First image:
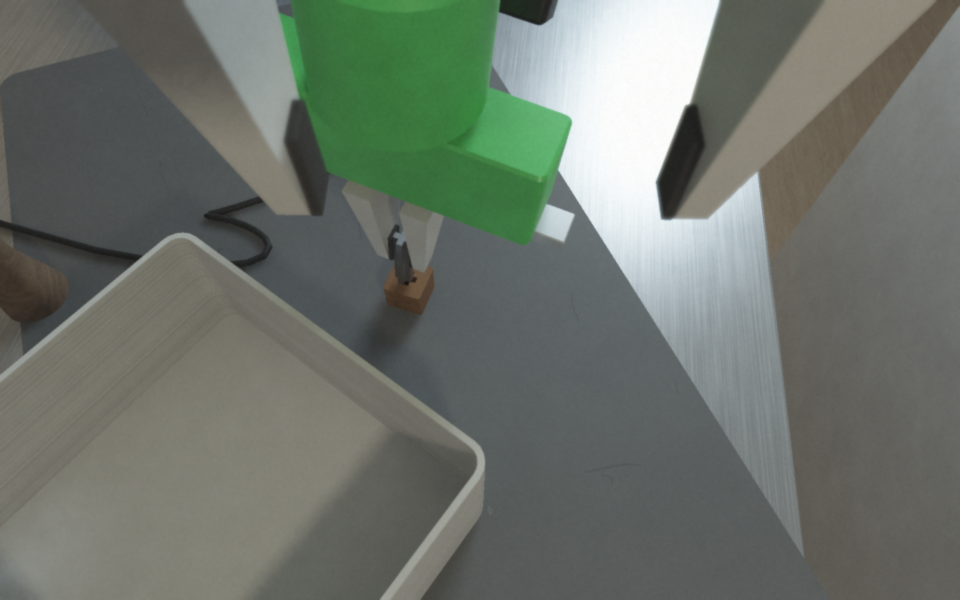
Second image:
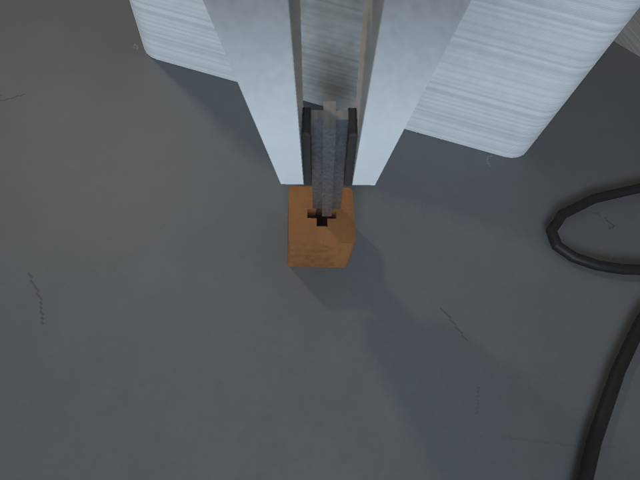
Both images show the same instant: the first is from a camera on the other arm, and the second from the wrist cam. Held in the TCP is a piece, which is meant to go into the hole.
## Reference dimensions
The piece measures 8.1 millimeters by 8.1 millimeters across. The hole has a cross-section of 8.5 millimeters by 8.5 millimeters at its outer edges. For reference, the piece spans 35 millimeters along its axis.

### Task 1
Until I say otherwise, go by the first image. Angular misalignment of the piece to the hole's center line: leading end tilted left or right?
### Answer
Left
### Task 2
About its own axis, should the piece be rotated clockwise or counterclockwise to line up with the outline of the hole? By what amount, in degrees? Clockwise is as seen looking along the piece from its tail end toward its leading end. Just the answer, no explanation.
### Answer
2° counterclockwise
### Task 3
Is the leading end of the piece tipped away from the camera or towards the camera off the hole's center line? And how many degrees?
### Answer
3° away
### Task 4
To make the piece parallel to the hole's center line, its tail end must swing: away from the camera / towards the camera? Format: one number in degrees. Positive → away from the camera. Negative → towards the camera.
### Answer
3
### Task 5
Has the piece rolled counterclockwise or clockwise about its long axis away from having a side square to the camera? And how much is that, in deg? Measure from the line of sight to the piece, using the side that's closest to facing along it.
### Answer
26° clockwise
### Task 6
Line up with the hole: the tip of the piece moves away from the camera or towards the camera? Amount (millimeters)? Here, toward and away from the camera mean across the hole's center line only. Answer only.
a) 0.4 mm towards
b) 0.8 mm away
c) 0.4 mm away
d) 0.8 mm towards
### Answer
b
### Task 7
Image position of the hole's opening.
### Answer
[408, 277]
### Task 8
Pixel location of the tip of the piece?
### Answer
[404, 277]
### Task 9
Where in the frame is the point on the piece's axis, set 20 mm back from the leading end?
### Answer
[403, 255]
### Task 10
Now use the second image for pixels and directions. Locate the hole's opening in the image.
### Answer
[321, 213]
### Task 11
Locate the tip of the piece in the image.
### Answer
[326, 204]
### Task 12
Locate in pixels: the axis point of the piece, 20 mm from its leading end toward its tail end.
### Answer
[328, 160]
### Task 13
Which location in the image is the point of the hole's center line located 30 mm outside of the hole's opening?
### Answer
[334, 145]
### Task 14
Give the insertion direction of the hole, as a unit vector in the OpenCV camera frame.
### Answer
[-0.09, 0.47, 0.88]
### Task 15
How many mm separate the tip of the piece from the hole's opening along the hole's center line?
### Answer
2.4 mm
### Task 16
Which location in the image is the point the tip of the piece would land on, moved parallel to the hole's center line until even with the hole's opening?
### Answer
[325, 208]
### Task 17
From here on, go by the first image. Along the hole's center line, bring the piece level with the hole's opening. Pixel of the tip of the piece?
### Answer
[404, 280]
